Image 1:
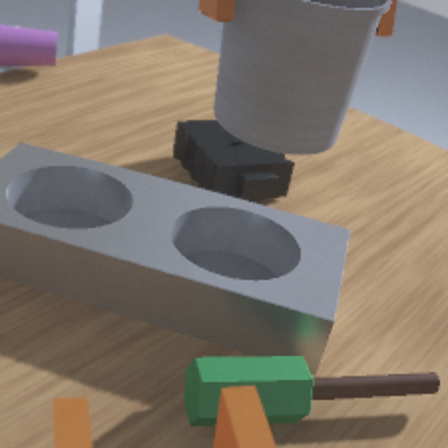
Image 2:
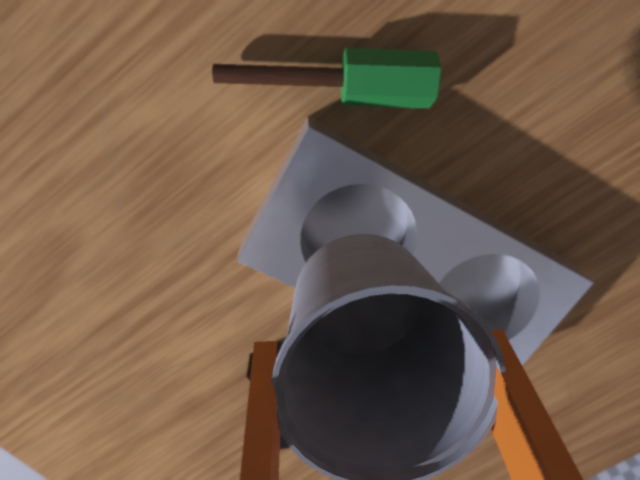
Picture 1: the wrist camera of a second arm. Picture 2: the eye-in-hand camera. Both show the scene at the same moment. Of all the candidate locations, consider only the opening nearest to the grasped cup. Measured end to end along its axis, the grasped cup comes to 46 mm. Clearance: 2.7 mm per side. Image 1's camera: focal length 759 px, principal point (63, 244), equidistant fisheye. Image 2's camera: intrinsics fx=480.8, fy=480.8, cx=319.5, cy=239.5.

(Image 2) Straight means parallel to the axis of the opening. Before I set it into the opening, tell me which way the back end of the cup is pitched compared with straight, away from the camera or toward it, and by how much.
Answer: Toward the camera by 5°
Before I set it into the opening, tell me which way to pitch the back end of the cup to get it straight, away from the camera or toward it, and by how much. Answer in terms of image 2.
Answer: Away from the camera by 5°
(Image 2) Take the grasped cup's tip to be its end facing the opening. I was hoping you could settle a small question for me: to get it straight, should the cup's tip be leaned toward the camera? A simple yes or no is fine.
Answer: Yes
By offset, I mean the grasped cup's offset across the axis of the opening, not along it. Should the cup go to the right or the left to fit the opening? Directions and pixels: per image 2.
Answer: It should go to the right.
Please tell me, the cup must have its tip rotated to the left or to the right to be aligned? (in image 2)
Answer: To the right.
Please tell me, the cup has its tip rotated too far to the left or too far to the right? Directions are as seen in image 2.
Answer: Too far to the left.
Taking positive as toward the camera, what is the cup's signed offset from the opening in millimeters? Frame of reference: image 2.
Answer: +2.1 mm
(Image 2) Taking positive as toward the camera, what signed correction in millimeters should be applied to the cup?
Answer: -2.1 mm
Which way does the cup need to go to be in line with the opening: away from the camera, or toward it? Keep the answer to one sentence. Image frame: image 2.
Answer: It needs to go away from the camera.
